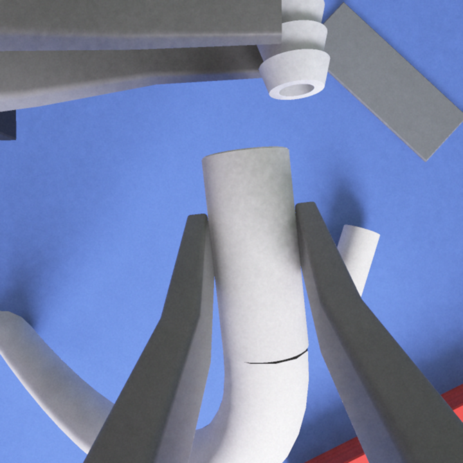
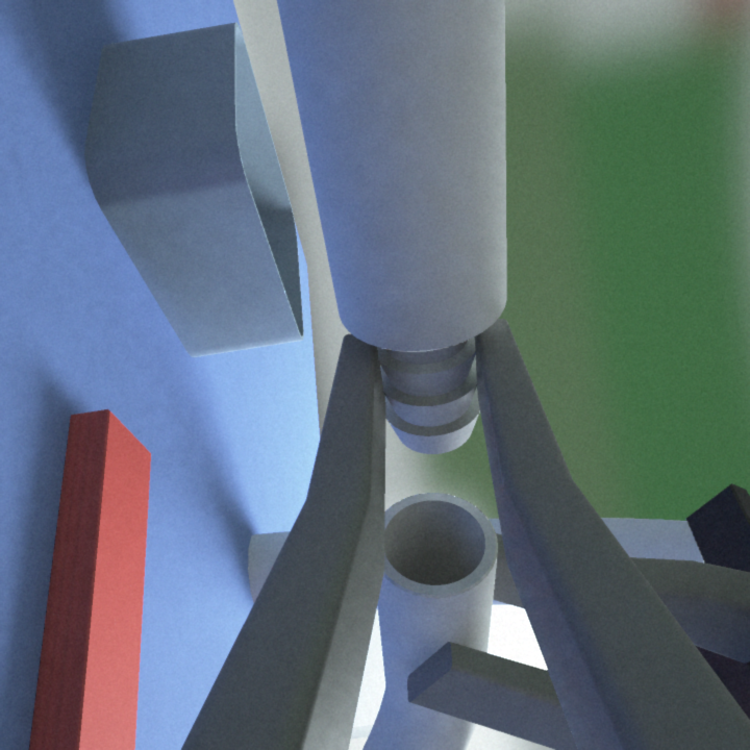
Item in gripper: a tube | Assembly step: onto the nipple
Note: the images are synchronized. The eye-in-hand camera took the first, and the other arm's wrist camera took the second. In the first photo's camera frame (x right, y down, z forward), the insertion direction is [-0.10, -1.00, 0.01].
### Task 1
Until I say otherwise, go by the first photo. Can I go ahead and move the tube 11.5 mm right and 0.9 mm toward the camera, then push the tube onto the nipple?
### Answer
No. Swing the tube's tail end 4 deg toward the camera, pivoting on its leading end. Then make that move, and slide it straight on.
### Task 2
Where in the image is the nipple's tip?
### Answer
(296, 90)
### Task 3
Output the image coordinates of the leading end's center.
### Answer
(244, 154)
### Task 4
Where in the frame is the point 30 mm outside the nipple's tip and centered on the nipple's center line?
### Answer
(311, 241)
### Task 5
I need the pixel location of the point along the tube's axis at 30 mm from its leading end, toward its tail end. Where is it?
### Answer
(260, 299)
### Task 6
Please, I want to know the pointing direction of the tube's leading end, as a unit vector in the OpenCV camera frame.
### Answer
[-0.11, -0.99, -0.06]
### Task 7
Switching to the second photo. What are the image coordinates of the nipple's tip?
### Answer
(434, 426)
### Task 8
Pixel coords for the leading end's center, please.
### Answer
(434, 540)
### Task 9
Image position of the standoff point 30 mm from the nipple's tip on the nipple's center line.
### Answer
(447, 551)
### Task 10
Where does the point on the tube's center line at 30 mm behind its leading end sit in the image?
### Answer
(434, 647)
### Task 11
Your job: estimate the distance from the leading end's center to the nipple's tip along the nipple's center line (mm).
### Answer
11.1 mm
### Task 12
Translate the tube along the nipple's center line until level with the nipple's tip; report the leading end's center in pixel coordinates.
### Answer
(427, 488)
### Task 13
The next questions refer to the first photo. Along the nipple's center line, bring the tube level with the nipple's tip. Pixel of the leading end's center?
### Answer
(239, 99)
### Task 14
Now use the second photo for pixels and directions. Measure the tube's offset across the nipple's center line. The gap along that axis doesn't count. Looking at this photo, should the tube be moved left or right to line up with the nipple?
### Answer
It should be moved right.
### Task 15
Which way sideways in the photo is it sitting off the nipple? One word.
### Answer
left
